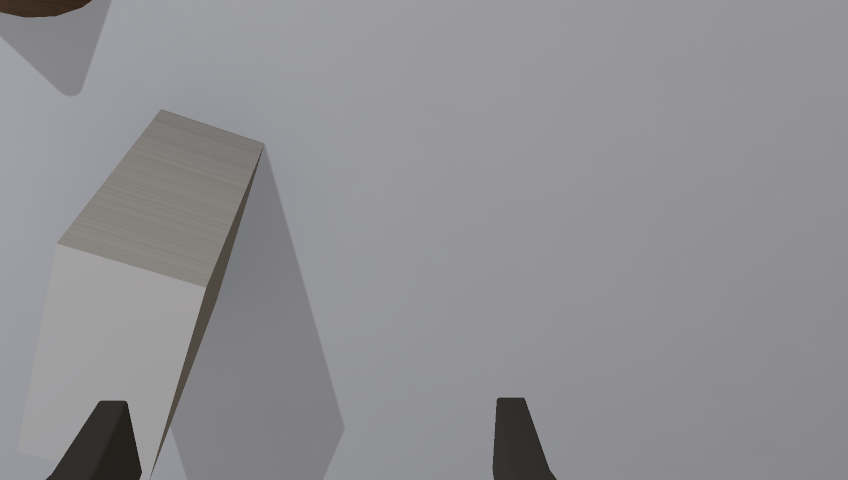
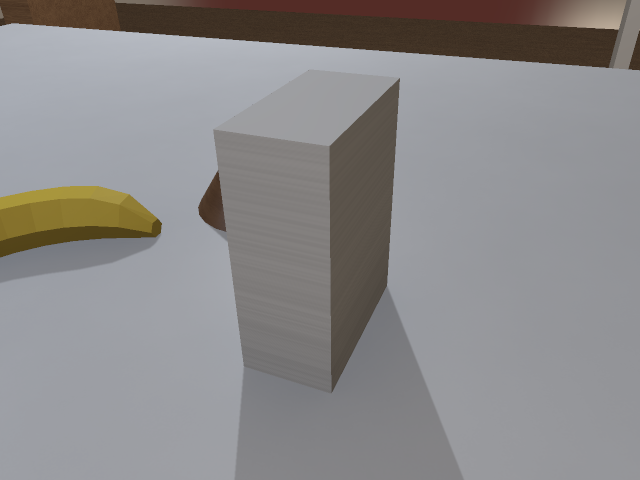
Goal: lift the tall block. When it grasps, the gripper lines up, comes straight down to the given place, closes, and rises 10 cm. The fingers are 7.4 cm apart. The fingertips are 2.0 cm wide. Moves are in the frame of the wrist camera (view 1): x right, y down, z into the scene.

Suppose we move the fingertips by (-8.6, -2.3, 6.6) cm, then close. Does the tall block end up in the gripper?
No.
